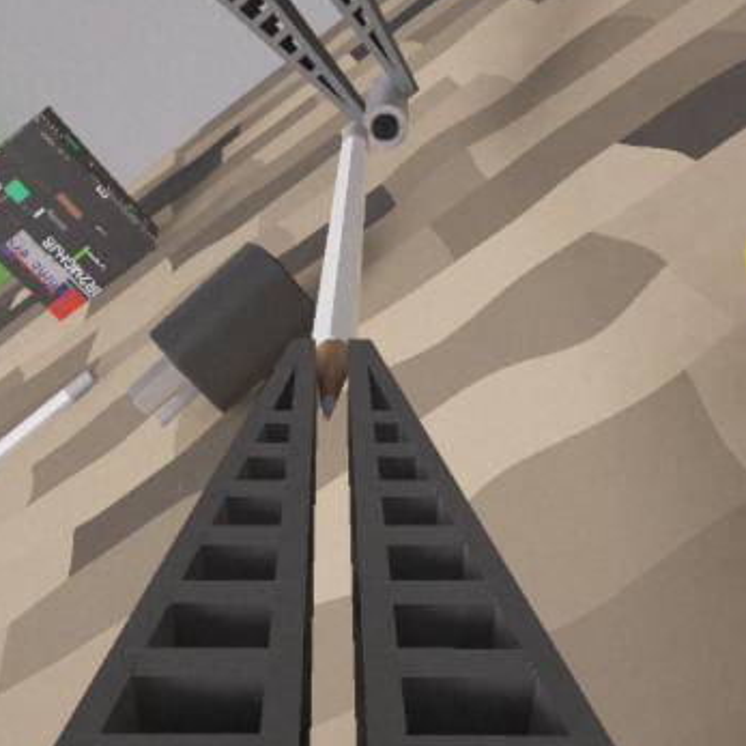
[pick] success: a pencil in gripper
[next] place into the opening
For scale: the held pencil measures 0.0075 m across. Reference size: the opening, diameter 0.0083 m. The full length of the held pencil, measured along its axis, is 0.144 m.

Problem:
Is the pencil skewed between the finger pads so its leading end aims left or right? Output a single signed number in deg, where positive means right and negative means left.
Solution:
3
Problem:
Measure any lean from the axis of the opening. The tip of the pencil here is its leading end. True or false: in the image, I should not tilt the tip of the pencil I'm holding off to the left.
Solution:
True
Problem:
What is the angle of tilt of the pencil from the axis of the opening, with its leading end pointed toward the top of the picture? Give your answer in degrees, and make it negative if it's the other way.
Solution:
0
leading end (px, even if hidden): [356, 134]
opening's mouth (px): [385, 128]
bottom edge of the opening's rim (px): [385, 141]
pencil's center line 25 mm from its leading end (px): [353, 160]
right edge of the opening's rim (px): [399, 128]
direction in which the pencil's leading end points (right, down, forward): [0.07, -0.45, 0.89]
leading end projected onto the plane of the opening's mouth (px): [358, 126]
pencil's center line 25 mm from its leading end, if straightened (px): [351, 160]
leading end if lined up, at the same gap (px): [384, 136]
